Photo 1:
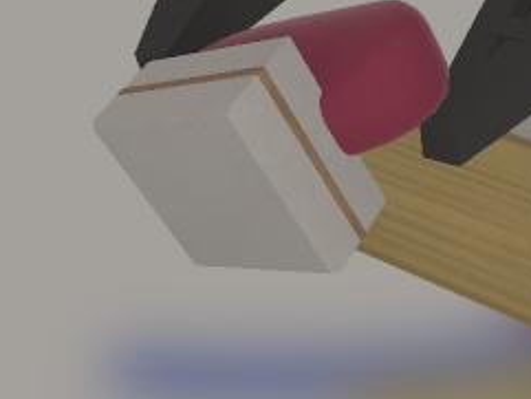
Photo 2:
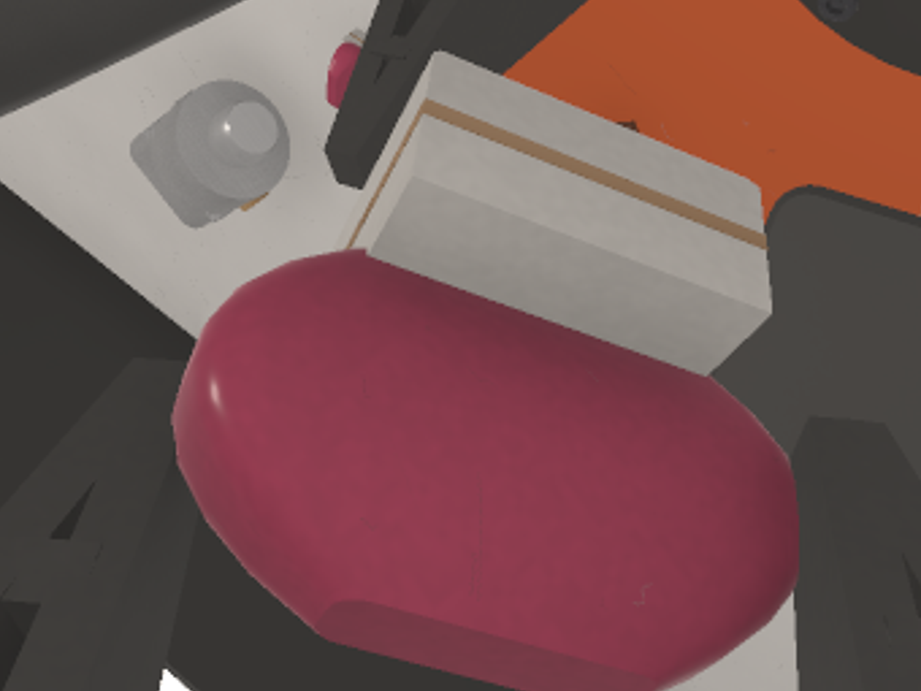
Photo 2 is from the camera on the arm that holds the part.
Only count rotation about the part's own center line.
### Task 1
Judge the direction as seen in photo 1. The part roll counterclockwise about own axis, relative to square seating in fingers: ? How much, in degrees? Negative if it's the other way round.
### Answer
+22
